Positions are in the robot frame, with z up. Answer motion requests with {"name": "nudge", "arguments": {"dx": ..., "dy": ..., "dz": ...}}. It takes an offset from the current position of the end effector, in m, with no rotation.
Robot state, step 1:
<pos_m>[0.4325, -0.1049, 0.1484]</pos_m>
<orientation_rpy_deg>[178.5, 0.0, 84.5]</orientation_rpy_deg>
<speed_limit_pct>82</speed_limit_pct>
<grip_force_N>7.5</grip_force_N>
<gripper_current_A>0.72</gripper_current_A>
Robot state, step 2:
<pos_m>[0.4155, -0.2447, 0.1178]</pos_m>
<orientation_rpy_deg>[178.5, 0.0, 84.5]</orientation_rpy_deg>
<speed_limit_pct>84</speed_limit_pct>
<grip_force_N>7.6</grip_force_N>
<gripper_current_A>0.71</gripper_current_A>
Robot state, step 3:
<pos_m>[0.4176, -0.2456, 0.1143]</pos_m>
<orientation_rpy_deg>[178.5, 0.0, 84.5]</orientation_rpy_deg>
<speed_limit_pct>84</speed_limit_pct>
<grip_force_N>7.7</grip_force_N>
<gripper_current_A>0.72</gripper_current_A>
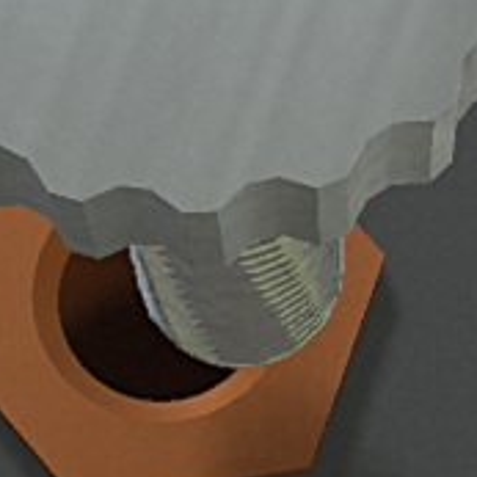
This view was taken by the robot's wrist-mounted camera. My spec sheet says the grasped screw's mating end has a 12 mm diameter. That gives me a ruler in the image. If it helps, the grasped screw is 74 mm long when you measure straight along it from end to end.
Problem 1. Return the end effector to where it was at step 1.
{"name": "nudge", "arguments": {"dx": 0.0149, "dy": 0.1407, "dz": 0.0341}}
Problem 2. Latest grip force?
7.7 N
